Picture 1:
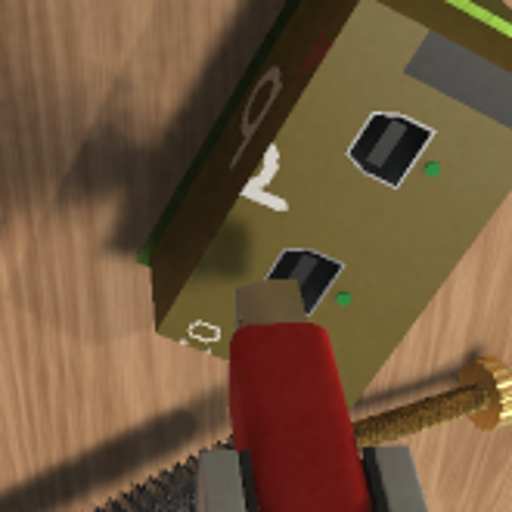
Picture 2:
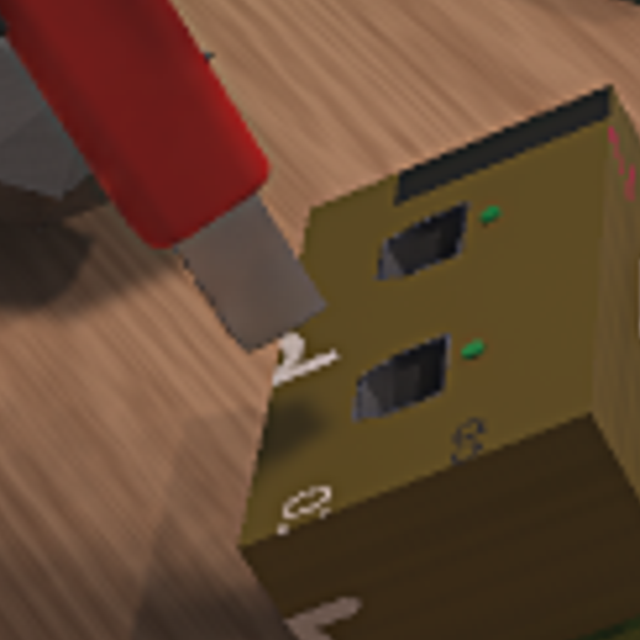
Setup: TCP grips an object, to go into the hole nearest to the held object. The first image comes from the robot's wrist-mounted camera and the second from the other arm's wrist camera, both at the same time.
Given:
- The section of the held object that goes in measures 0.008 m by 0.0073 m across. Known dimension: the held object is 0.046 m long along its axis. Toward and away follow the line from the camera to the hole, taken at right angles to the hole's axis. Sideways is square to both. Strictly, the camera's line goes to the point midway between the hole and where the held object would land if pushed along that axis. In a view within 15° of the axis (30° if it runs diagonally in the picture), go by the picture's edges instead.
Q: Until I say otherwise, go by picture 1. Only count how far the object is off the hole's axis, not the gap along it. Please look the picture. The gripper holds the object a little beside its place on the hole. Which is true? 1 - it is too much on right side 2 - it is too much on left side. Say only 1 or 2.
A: 2
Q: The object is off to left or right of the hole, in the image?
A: Left
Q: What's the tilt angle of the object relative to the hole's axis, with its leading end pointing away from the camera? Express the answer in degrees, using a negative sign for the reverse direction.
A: 0
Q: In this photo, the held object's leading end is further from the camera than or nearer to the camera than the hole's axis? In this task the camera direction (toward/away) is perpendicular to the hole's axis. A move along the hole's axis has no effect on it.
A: nearer
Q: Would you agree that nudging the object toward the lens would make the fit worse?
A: Yes
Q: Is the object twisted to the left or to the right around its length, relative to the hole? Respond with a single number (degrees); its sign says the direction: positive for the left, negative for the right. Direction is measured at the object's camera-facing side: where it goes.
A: +27
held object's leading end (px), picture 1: [265, 306]
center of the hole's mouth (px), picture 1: [299, 278]
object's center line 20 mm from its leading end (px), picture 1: [285, 409]
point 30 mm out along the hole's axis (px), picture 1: [336, 427]
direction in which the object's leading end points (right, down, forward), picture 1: [-0.02, -0.67, 0.75]
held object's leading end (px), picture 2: [275, 318]
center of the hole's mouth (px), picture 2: [401, 380]
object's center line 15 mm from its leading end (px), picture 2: [178, 164]
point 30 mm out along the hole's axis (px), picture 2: [213, 70]
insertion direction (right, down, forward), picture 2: [0.40, 0.71, 0.58]
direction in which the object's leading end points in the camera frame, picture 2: [0.40, 0.71, 0.58]
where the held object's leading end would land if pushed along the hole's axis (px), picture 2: [333, 411]
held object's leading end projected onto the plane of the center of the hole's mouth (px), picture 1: [256, 264]
